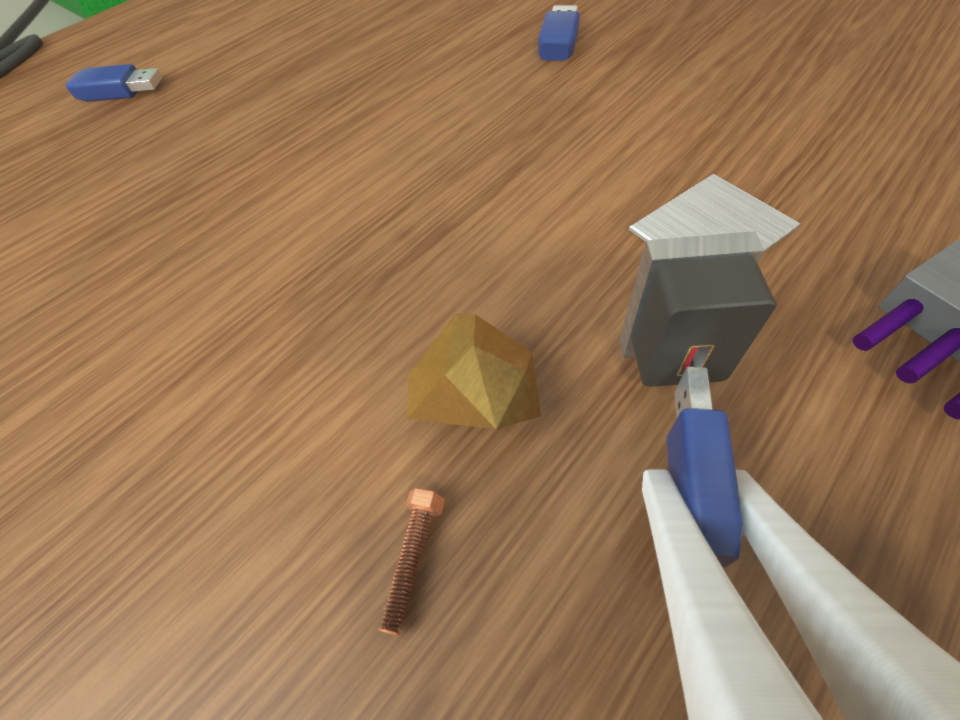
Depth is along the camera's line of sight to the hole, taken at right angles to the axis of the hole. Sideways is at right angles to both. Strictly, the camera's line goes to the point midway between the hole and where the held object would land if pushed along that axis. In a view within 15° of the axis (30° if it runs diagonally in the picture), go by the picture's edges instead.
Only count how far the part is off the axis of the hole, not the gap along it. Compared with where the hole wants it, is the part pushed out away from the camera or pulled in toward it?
Pushed out
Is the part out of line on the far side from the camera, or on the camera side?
On the far side from the camera, 3.9 mm.
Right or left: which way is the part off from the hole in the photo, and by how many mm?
Left, 2.3 mm
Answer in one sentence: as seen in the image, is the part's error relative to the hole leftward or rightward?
Its error is leftward.
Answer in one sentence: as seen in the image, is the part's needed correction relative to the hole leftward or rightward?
Its needed correction is rightward.
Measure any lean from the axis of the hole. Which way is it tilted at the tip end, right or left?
right
